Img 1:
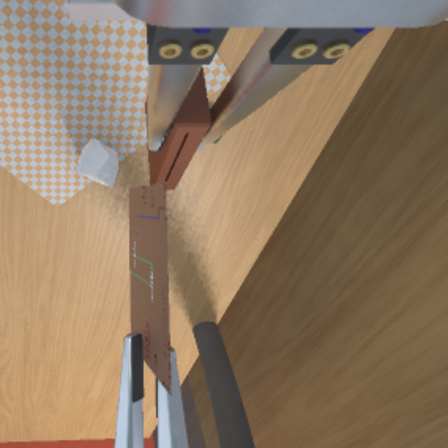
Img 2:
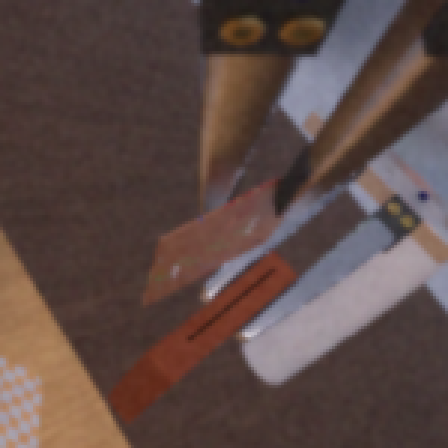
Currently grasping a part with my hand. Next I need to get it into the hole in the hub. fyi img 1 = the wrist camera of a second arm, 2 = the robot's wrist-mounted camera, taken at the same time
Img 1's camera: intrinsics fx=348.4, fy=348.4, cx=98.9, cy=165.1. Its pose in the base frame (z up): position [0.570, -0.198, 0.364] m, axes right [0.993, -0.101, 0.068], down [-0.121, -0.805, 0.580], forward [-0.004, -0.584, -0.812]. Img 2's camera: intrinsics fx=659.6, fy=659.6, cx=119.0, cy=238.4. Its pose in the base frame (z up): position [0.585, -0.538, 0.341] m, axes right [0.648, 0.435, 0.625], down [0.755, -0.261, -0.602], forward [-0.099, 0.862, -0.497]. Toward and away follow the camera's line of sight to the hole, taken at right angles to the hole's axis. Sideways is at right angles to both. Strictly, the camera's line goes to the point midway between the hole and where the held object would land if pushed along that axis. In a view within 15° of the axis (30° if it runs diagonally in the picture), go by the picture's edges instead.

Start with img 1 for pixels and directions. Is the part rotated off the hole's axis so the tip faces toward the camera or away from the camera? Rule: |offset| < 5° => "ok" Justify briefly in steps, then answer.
If it were straight, the part would be seen about 69° from end-on
It's seen about 87° from end-on
Its back end leans 87 - 69 = 18° away from the camera, so its tip points toward the camera
Answer: Toward
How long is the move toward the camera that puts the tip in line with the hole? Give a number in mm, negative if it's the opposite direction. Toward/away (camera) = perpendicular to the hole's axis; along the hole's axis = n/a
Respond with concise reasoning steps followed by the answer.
Img 1: tip at (144,186), hole at (174,161)
Img 2: tip at (205,273), hole at (233,302)
Let g be the gap along the axis, d the offset away from img 1's camera, and s the offset to the right in img 1
s ≈ -16.0 mm
In img 1 it looks 11.1 mm out along the axis: 0.91 g + 0.42 d + 0.02 s = 11.1
In img 2 it looks 0.2 mm out along the axis: 0.57 g - 0.82 d + 0.1 s = 0.2
Solving: g = 10.3 mm, d = 4.9 mm
Answer: 4.9
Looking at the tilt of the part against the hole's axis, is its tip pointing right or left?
Right
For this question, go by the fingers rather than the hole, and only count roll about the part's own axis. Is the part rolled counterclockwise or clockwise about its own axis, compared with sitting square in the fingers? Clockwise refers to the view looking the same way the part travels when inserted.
Counterclockwise
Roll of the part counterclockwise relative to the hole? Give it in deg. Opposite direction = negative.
-12
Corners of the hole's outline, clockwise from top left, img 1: (185,134), (188,134), (167,181), (164,181)
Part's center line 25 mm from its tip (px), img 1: (145,236)
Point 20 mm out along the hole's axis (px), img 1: (178,199)
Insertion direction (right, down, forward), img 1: [0.00, -0.91, 0.42]
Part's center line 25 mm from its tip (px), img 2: (215,255)
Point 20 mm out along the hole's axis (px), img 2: (255,281)
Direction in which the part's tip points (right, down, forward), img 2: [-0.02, 0.29, 0.96]
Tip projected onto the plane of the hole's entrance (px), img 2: (195,284)
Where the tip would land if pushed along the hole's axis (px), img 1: (143,167)
